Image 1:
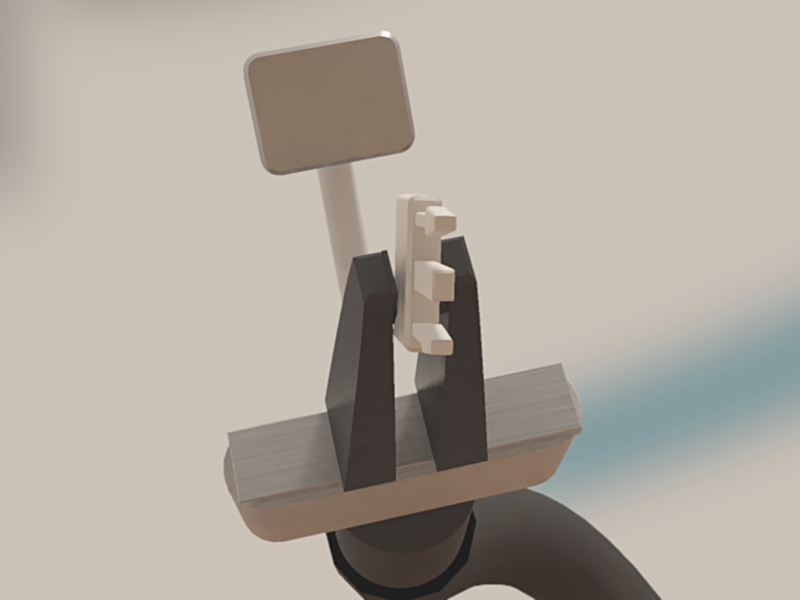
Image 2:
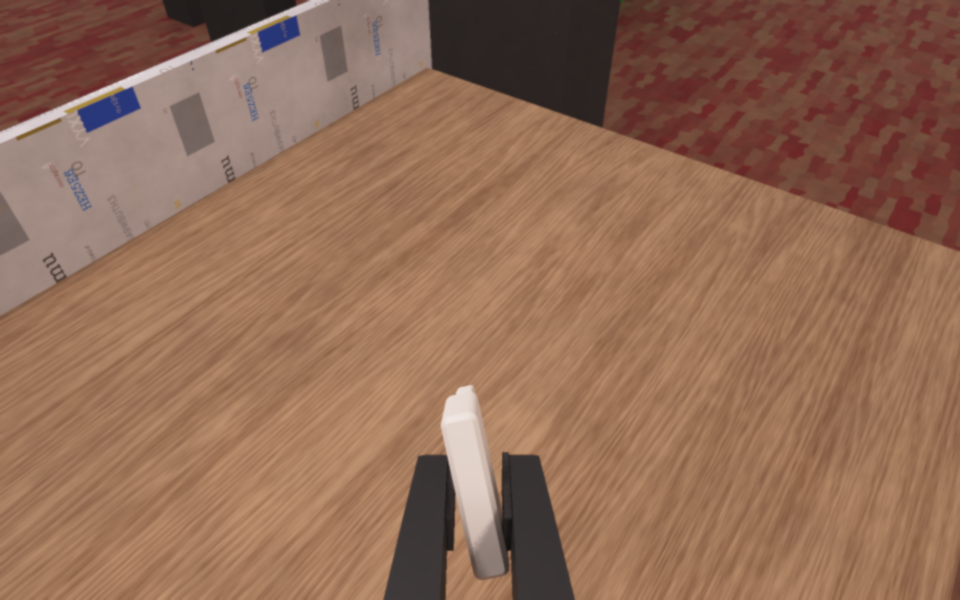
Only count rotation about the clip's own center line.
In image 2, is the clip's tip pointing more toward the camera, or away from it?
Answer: Away

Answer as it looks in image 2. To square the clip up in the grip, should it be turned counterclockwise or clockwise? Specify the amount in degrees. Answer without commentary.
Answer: 12° clockwise

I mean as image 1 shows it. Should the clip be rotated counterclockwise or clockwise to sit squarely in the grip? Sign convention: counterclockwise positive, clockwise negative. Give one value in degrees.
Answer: +12

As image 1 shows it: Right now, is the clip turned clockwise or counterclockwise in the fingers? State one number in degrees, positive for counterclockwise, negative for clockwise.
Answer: -12
